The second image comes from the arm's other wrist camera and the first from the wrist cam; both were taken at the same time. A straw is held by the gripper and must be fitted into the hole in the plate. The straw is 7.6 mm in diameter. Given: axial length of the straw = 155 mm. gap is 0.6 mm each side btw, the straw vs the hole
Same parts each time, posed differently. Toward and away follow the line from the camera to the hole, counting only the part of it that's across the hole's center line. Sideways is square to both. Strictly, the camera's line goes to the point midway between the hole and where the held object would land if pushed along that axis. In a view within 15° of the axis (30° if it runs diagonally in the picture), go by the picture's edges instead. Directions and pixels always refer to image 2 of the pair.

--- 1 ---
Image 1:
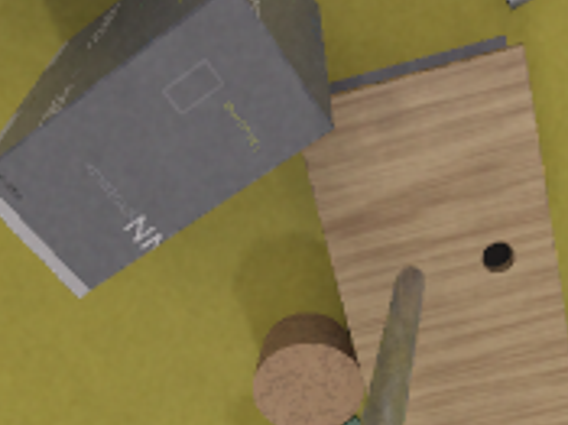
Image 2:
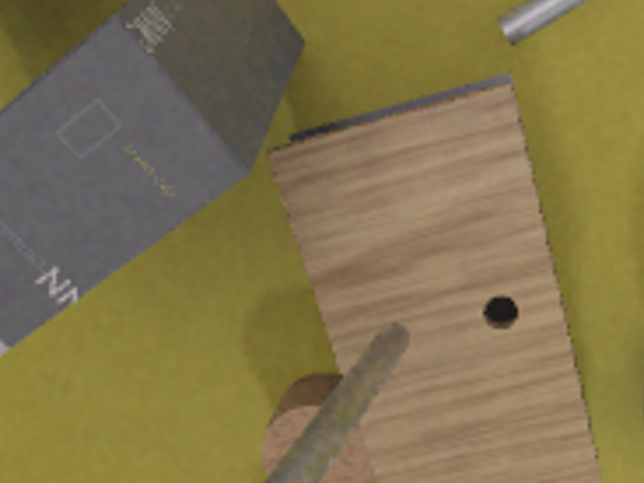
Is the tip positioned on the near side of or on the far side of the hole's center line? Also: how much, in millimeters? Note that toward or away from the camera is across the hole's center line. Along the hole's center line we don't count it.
4 mm to the far side

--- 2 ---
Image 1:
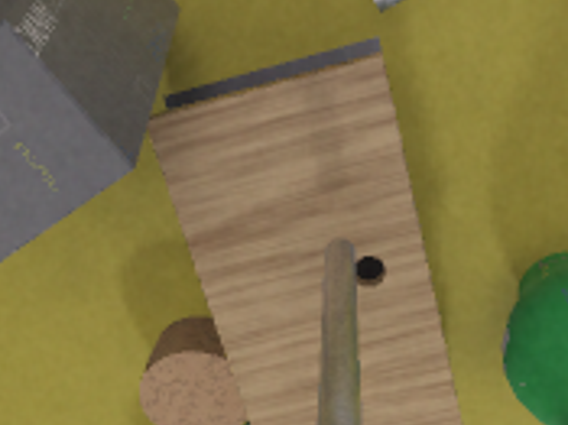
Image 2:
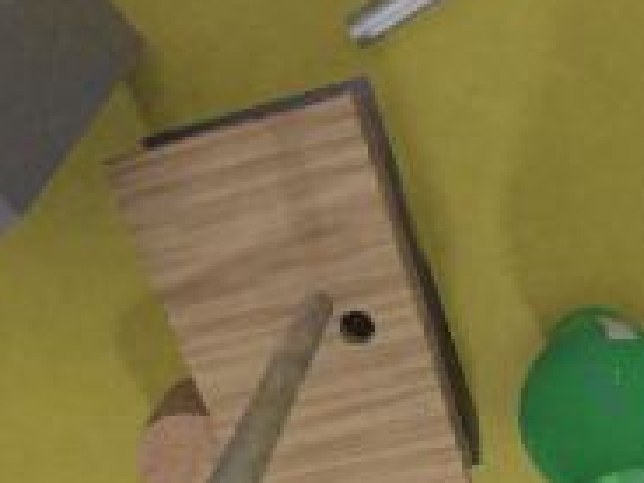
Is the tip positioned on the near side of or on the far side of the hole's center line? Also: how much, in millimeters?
4 mm to the near side

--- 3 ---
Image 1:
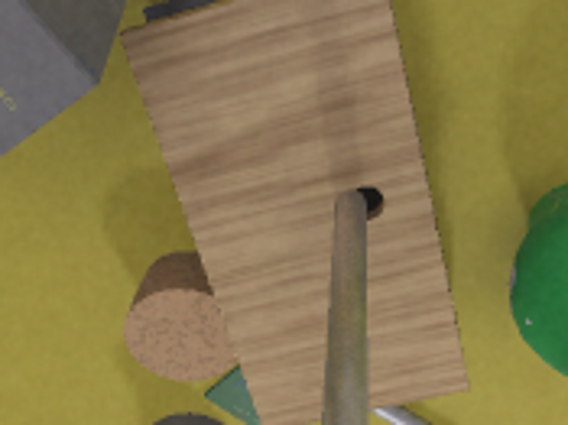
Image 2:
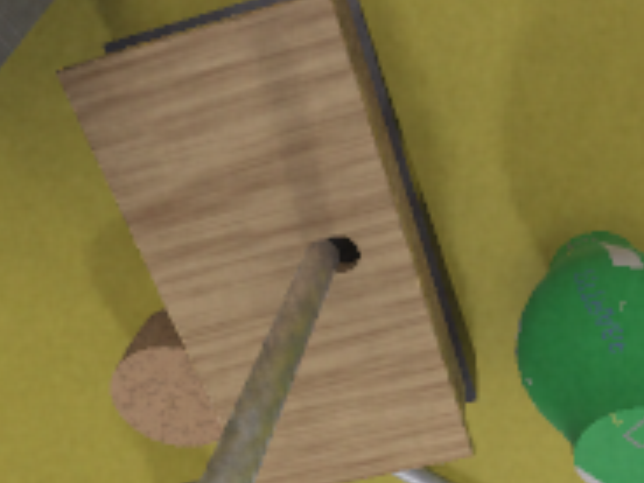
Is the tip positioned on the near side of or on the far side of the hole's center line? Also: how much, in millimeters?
2 mm to the far side
